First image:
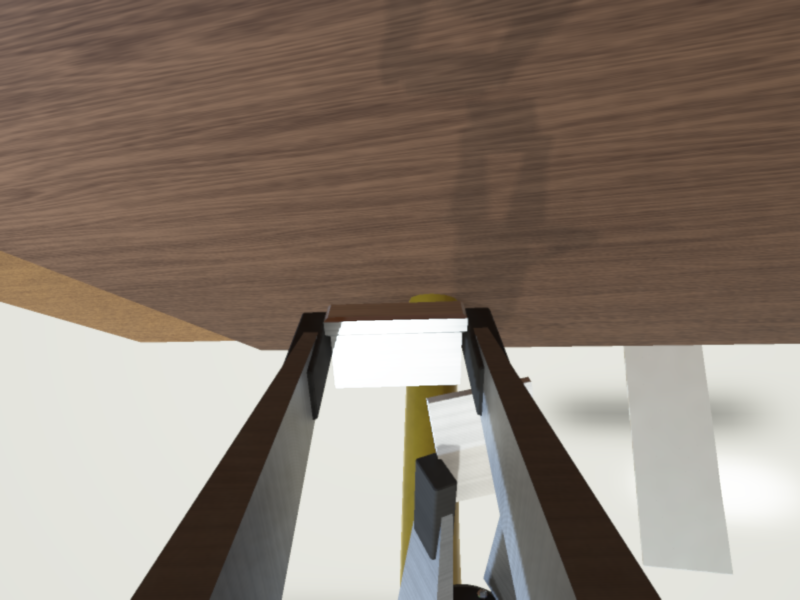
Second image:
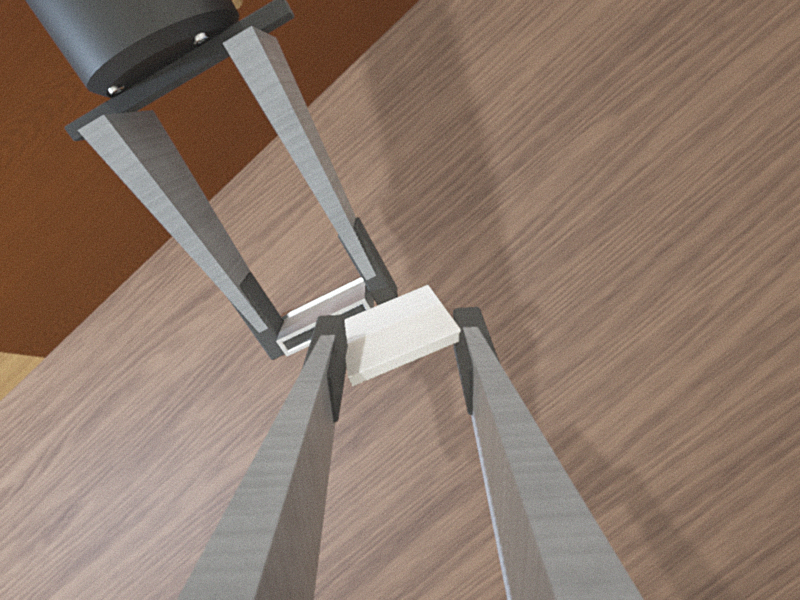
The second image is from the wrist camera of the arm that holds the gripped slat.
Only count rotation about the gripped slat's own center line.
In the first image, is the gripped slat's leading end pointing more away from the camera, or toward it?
Toward
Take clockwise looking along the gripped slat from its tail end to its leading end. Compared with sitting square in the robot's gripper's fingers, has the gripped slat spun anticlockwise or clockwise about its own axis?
Anticlockwise
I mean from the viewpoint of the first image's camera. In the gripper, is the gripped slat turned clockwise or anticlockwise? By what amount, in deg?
Clockwise, 18 deg
